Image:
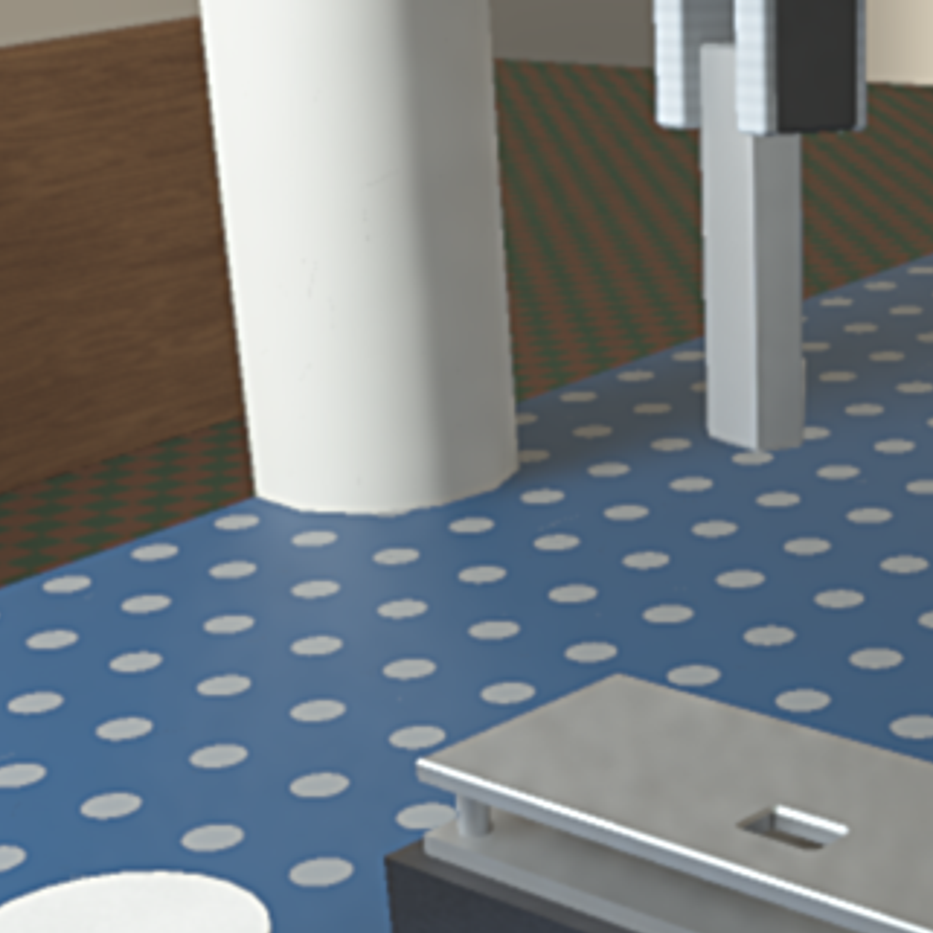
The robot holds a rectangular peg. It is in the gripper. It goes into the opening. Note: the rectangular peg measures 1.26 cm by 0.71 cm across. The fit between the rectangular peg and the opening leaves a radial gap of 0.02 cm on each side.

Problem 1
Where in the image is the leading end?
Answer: (755, 442)

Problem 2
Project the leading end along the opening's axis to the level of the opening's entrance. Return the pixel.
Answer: (769, 835)

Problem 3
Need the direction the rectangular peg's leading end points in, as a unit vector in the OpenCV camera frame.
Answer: [0.02, 0.95, 0.33]

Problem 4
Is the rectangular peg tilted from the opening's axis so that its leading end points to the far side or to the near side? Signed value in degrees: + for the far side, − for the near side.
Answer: -5

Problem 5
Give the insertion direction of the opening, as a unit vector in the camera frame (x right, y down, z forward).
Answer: [0.04, 0.91, 0.41]

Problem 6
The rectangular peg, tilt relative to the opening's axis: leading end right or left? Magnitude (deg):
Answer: Left, 1 deg

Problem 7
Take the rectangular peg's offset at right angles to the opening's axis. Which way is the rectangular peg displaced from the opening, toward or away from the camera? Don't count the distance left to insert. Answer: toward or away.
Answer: toward

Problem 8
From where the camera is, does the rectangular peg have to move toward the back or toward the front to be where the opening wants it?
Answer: back

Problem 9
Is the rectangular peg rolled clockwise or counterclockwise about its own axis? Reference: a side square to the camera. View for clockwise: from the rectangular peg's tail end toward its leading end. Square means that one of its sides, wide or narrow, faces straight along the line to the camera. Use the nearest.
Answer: Counterclockwise

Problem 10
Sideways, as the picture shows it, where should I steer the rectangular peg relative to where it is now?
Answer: Further right

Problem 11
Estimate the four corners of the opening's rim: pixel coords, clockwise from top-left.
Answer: (737, 825), (773, 807), (847, 830), (812, 849)

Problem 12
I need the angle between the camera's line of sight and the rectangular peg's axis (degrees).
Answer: 79 deg

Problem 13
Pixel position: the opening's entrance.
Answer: (792, 828)

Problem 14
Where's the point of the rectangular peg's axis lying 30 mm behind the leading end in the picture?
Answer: (751, 198)

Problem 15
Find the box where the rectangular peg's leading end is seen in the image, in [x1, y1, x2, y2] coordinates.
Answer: [712, 432, 800, 452]

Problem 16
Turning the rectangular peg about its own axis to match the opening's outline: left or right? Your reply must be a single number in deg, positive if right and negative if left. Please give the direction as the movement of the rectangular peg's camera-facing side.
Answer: 19

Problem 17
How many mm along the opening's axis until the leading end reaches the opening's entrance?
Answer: 54.8 mm

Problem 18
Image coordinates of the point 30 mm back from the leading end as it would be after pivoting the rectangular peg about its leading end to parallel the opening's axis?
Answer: (747, 201)
